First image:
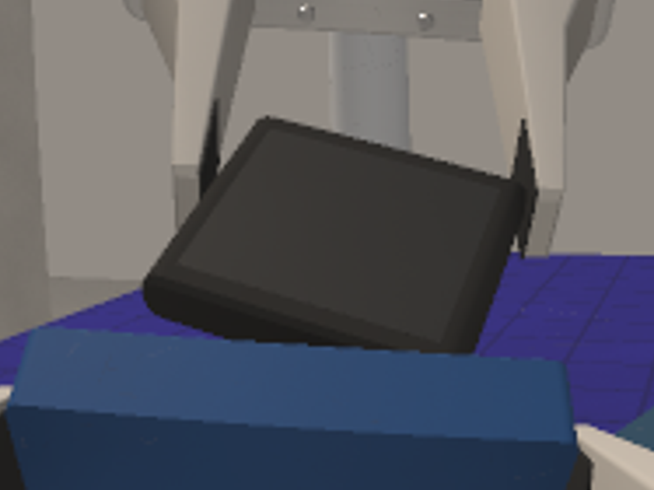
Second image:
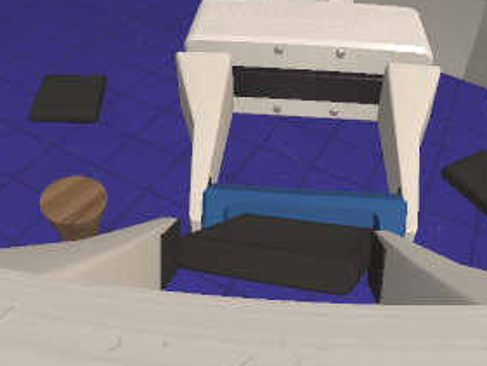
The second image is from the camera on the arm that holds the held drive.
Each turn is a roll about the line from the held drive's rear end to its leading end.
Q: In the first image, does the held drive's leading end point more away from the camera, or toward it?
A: Toward
